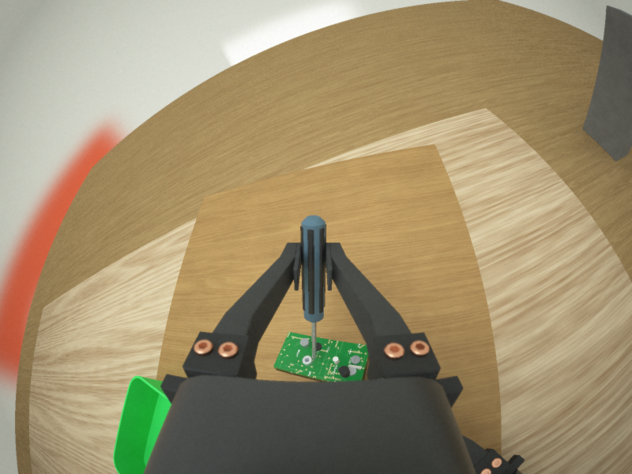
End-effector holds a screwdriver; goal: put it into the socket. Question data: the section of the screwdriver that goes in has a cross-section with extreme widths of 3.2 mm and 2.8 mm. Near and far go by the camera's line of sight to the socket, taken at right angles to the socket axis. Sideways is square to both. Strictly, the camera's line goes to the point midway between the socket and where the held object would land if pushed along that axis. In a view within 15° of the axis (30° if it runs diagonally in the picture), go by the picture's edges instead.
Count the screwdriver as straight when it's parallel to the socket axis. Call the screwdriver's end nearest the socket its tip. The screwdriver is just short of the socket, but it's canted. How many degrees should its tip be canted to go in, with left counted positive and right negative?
-21°
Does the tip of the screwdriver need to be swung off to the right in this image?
Yes.
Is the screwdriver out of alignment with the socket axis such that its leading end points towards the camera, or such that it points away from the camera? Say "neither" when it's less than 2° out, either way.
Towards
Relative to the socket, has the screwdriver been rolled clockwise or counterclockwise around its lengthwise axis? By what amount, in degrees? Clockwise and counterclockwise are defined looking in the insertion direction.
Unclear from this view: probably between 31° clockwise and 35° counterclockwise. A closer look or another angle would help.
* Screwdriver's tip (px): (314, 357)
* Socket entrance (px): (306, 359)
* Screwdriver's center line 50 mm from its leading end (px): (313, 307)
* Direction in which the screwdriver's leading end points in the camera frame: [0.00, 0.93, 0.37]
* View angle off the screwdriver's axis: 42°
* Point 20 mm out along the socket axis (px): (299, 348)
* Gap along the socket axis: 0.6 mm
